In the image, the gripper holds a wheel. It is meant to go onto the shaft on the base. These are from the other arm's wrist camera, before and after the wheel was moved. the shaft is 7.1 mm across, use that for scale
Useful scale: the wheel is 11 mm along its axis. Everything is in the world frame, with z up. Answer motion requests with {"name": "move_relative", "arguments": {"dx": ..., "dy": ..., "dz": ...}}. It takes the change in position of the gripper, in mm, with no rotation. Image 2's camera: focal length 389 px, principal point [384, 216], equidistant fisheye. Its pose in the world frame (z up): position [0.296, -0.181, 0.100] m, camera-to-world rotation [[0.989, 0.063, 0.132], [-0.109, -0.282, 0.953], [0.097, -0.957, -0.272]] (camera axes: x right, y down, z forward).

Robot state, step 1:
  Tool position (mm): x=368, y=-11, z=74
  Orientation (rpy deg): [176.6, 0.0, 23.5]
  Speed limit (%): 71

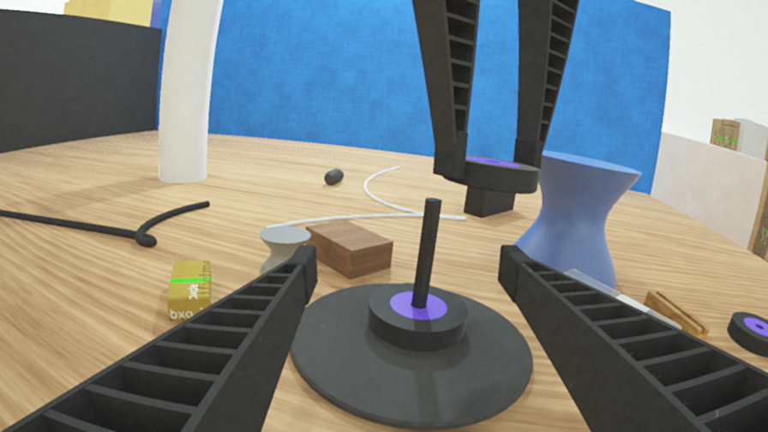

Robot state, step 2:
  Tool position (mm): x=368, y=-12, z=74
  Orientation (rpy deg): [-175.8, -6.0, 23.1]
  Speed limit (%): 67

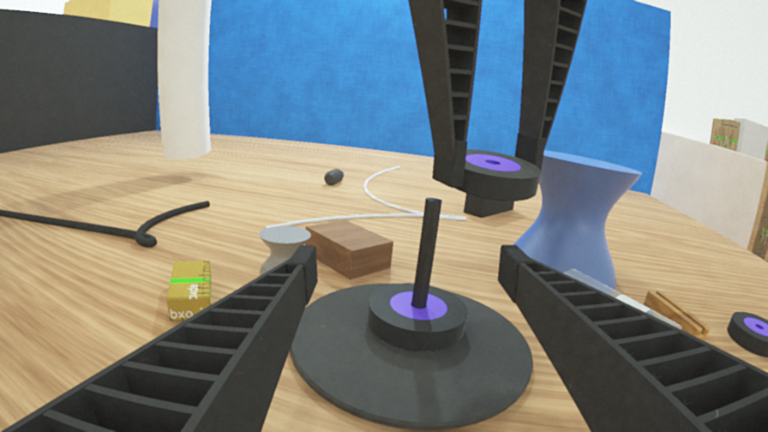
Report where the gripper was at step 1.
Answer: x=368, y=-11, z=74

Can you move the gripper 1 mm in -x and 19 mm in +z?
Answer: {"name": "move_relative", "arguments": {"dx": -1, "dy": 0, "dz": 19}}
